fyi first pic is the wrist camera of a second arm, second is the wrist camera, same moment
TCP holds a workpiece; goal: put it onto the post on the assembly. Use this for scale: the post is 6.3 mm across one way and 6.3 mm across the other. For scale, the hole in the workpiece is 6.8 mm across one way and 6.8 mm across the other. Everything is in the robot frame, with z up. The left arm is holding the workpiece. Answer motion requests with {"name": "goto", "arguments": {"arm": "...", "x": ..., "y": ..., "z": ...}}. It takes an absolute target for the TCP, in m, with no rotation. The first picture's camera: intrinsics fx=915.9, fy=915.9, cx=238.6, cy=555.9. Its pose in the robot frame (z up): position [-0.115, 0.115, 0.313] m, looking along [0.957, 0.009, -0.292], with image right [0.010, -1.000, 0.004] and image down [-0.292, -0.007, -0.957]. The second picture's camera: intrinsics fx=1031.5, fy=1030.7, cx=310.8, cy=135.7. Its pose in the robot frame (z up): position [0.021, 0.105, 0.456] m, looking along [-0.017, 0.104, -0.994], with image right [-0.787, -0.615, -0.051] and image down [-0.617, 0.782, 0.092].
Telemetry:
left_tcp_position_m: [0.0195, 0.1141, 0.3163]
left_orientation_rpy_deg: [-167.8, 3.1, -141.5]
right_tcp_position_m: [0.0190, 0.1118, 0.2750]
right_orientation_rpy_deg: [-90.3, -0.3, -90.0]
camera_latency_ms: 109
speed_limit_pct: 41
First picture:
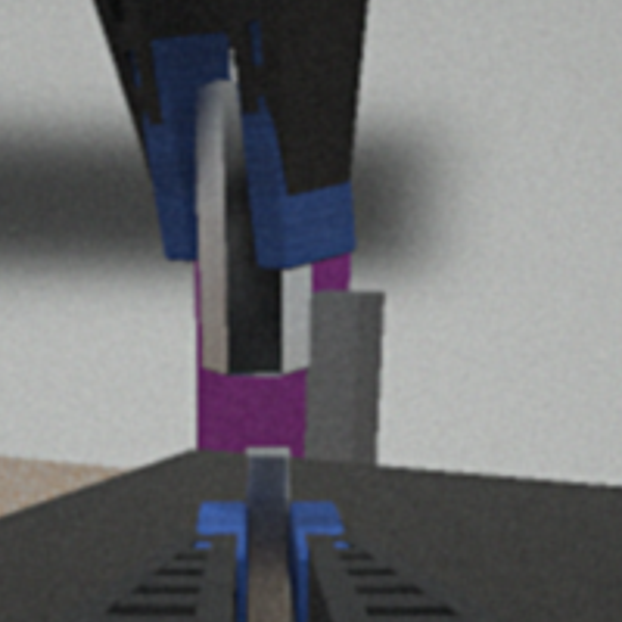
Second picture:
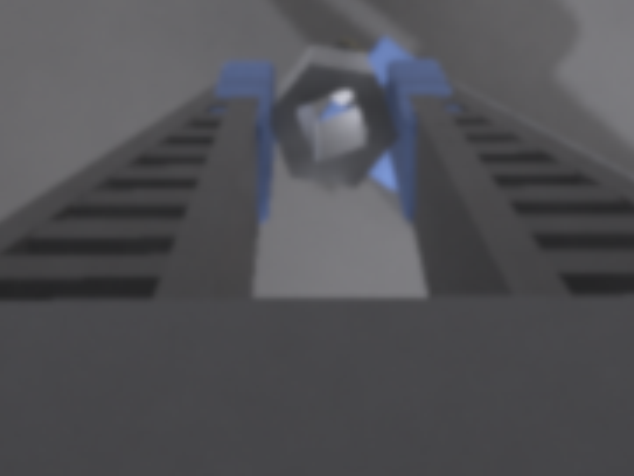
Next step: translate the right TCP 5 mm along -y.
{"name": "goto", "arguments": {"arm": "right", "x": 0.0190, "y": 0.1068, "z": 0.2750}}
